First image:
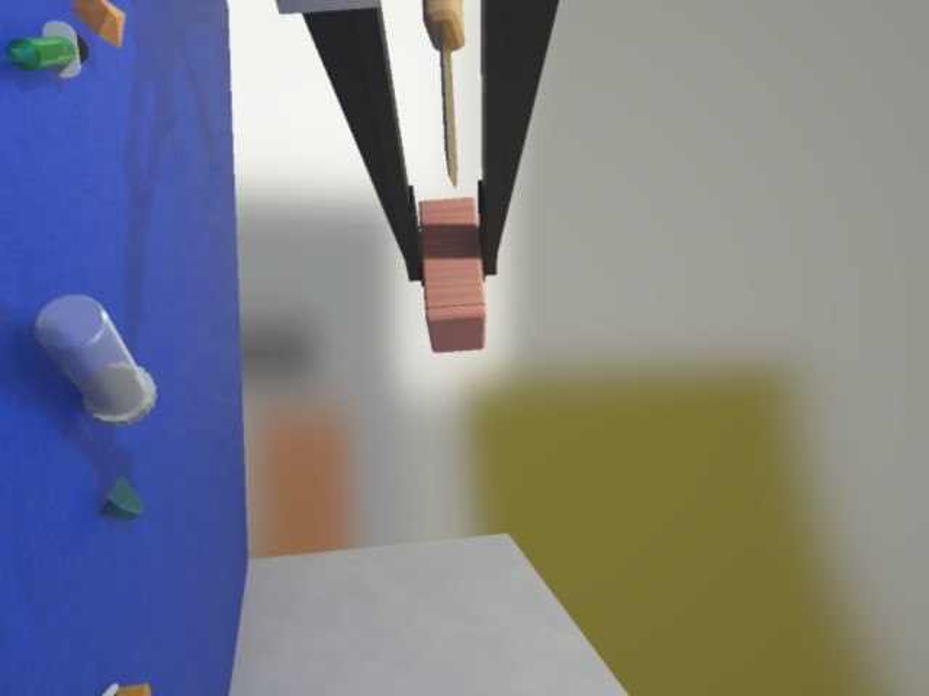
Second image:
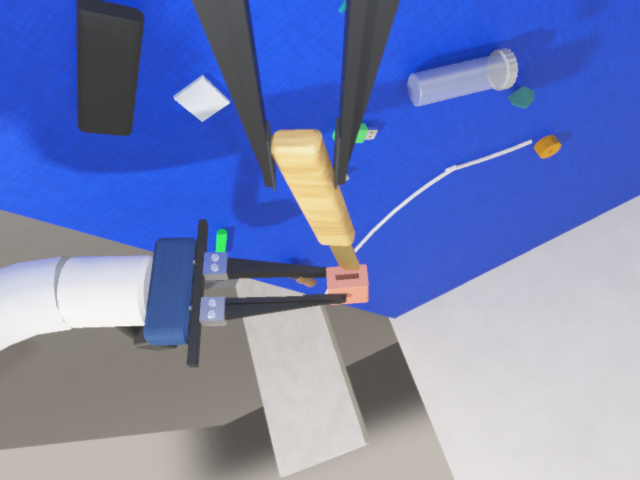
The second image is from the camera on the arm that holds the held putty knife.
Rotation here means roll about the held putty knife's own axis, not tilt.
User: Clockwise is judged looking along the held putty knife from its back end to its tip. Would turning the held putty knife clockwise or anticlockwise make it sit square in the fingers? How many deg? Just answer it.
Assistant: 11° anticlockwise

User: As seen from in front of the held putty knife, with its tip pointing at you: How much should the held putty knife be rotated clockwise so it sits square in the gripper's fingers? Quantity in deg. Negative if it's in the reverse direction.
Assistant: 11

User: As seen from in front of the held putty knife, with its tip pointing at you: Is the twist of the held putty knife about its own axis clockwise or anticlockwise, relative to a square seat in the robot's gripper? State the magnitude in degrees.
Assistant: 11° anticlockwise

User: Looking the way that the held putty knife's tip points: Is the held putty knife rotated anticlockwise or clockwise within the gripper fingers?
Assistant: clockwise
